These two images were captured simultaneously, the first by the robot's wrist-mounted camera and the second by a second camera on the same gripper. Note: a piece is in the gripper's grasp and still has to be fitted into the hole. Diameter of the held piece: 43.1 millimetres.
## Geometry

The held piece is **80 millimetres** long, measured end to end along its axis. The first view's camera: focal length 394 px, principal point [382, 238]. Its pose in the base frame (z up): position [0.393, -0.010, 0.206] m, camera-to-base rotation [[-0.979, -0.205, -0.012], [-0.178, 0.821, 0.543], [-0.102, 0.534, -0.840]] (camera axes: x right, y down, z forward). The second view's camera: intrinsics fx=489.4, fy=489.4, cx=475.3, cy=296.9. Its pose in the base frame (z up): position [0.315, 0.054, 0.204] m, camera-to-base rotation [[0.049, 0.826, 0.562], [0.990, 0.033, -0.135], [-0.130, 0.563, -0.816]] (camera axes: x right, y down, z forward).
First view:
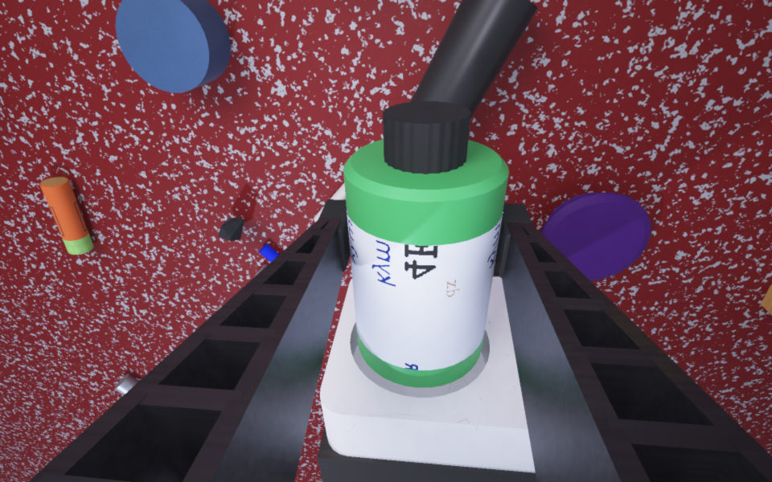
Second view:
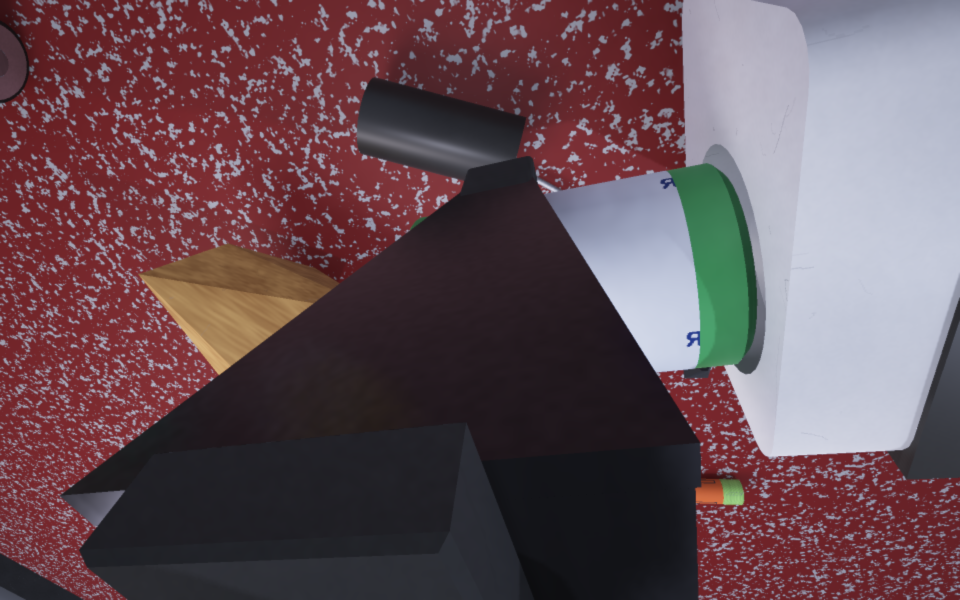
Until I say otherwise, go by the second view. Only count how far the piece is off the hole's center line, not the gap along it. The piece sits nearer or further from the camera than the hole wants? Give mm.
Nearer, 1.0 mm.

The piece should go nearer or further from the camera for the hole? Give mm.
Further, 1.0 mm.

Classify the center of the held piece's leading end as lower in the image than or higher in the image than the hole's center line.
Lower

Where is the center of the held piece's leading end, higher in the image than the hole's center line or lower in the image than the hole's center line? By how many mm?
0.6 mm lower
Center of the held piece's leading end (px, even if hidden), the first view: [418, 339]
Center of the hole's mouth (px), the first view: [418, 337]
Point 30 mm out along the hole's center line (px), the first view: [421, 270]
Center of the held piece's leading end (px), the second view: [726, 263]
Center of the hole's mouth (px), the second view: [725, 260]
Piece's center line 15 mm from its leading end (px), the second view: [652, 273]
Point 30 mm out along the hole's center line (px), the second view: [585, 280]
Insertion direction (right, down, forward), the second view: [0.96, -0.14, -0.25]
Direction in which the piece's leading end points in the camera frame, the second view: [0.96, -0.14, -0.25]
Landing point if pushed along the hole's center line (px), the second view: [726, 262]
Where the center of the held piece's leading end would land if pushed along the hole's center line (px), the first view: [418, 339]

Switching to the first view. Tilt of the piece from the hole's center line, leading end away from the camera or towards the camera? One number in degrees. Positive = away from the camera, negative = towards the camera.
0
